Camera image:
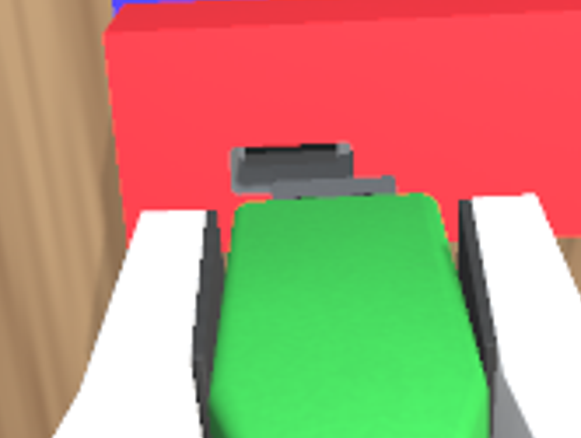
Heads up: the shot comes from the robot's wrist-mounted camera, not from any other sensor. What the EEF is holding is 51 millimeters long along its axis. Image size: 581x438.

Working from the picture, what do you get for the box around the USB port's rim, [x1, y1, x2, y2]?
[228, 142, 354, 195]

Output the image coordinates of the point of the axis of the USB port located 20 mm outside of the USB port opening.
(287, 241)

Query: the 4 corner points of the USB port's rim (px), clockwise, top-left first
(228, 147), (352, 142), (354, 190), (232, 195)

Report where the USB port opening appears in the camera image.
(291, 169)

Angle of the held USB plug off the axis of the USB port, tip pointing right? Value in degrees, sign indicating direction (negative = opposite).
-1

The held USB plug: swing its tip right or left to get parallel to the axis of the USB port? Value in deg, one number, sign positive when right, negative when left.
1

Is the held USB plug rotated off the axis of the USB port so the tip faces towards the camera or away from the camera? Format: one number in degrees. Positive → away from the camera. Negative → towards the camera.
-1

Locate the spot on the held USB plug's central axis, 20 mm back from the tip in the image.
(339, 285)

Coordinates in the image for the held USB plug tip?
(334, 199)

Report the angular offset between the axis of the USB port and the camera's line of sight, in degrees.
19

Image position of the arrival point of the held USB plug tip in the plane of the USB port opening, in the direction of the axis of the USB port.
(333, 177)

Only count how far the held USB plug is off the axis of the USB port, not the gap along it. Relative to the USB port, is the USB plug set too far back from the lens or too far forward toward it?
Too far back from the lens, 1 mm.

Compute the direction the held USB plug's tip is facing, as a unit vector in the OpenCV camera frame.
[-0.02, -0.42, 0.91]

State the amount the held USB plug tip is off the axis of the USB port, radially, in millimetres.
4
